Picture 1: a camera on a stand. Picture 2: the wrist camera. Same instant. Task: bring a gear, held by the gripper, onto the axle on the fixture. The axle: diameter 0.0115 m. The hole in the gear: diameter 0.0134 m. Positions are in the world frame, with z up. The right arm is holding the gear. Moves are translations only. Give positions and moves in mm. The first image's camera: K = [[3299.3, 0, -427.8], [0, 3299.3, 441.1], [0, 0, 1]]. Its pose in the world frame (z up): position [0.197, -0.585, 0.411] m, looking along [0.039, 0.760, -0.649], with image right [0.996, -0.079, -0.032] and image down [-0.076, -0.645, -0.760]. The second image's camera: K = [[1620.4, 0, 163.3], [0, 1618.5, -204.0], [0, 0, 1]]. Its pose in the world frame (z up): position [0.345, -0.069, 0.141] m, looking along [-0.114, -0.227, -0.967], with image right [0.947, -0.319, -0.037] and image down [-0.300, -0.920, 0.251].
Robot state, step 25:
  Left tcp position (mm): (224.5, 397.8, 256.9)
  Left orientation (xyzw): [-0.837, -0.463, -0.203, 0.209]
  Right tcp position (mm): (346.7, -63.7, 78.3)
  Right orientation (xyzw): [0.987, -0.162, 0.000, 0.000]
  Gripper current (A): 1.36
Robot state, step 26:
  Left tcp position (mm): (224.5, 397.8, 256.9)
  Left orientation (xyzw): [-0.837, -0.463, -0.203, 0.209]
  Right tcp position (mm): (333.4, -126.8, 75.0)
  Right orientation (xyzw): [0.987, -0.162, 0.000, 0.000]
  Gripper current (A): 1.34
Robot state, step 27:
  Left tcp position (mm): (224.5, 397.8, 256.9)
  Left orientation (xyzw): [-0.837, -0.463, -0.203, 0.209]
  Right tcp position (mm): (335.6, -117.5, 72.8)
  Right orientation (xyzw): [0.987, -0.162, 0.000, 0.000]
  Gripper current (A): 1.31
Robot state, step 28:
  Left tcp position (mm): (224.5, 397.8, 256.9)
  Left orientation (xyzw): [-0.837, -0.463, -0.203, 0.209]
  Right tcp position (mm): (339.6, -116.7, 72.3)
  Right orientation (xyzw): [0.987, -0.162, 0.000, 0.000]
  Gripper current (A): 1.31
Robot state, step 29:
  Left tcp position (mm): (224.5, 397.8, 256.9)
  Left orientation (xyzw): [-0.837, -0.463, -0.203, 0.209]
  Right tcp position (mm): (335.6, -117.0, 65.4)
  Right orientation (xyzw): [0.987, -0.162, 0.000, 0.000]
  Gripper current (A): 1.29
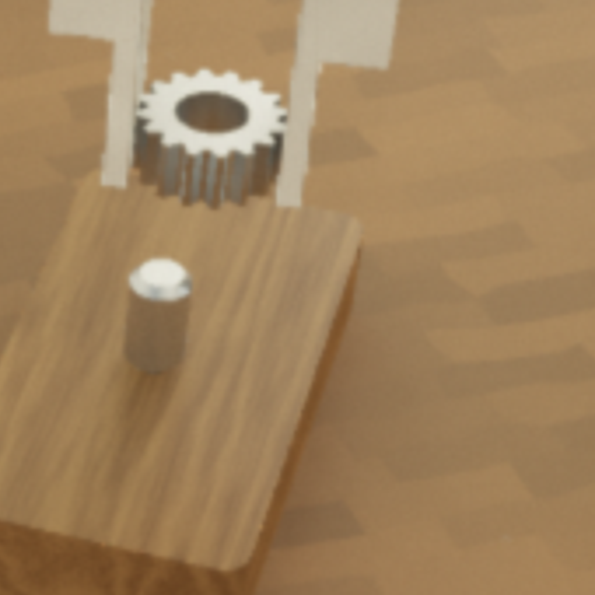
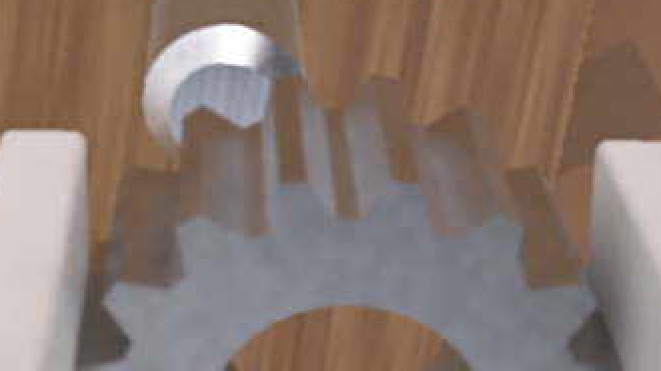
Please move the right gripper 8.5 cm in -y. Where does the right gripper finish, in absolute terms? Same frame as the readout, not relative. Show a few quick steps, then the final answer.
Now at (335.6, -117.0, 65.4)
Move by (0.0, -85.0, 0.0)
x: 335.6 + 0.0 = 335.6
y: -117.0 - 85.0 = -202.0
z: 65.4 + 0.0 = 65.4
Final answer: (335.6, -202.0, 65.4)

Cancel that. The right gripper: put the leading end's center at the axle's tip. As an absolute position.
(329.9, -116.1, 41.2)

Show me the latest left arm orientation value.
[-0.837, -0.463, -0.203, 0.209]
